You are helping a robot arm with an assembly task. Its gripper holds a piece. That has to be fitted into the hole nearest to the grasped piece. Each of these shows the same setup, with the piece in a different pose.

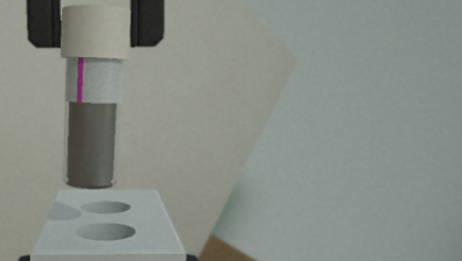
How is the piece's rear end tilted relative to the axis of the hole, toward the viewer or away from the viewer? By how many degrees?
0°

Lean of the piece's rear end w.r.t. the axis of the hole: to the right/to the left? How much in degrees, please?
Right, 3°

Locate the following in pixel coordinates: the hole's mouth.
(105, 231)

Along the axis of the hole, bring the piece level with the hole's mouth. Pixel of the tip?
(90, 227)

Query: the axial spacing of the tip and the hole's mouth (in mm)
11.7 mm

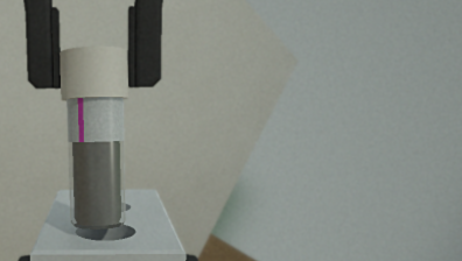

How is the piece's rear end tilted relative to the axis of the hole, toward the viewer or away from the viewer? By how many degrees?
Away, 6°

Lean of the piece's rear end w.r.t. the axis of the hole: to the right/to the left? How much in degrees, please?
Left, 1°

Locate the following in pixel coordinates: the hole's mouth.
(105, 231)

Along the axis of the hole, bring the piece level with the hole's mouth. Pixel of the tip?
(98, 232)

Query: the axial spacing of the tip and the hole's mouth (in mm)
2.0 mm

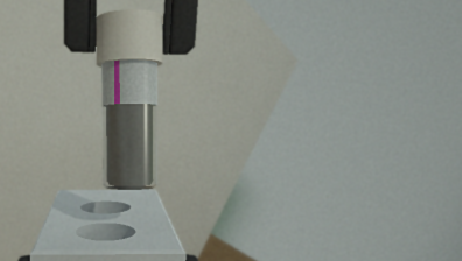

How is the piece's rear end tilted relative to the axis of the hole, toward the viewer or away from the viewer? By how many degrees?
Away, 7°

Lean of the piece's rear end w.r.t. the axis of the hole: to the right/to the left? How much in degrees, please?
0°

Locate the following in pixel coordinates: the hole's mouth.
(105, 231)

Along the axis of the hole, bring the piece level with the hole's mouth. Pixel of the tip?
(129, 227)

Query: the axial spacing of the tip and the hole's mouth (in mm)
10.6 mm

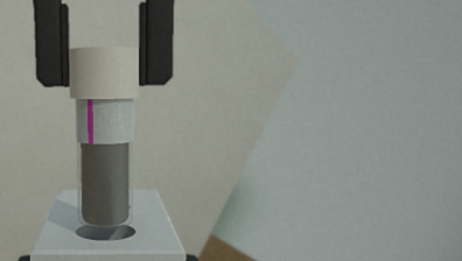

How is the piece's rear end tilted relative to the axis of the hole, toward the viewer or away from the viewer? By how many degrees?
0°

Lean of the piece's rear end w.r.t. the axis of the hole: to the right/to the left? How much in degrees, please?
0°

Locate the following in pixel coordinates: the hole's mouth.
(105, 231)

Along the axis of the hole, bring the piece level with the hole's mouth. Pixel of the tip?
(105, 231)

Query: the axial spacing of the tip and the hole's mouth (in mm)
2.2 mm

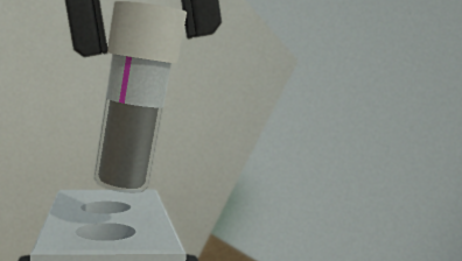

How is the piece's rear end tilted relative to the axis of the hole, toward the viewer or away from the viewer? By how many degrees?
Toward, 4°

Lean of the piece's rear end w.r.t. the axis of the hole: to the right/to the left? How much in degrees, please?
Right, 9°

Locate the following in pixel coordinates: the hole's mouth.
(105, 231)

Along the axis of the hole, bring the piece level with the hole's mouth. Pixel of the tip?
(120, 231)

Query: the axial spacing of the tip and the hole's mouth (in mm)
11.9 mm

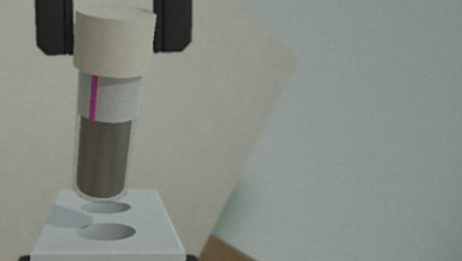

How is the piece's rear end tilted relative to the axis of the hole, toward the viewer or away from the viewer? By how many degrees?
Toward, 18°

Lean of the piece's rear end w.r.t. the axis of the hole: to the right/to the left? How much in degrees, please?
Right, 5°

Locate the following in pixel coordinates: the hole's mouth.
(105, 231)

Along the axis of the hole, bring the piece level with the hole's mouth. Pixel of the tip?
(100, 233)

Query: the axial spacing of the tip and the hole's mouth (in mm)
11.1 mm

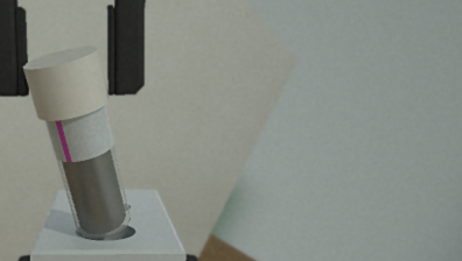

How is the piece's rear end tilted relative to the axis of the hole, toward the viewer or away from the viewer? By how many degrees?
Toward, 14°

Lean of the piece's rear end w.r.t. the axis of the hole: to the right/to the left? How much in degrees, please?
Left, 12°

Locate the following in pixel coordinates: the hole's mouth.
(105, 231)

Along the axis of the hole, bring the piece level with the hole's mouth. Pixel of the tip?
(104, 233)

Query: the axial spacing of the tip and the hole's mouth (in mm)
2.1 mm

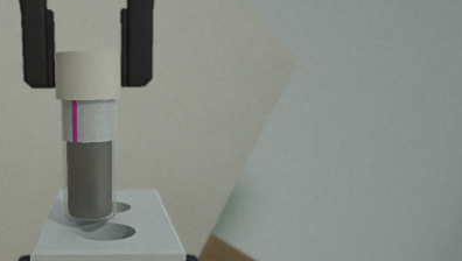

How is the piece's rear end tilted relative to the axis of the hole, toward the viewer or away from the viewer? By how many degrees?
Toward, 1°

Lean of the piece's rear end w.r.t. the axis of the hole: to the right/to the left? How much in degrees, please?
0°

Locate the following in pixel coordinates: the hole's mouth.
(105, 231)

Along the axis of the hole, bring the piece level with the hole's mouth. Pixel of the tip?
(90, 223)

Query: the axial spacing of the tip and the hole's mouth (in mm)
1.9 mm
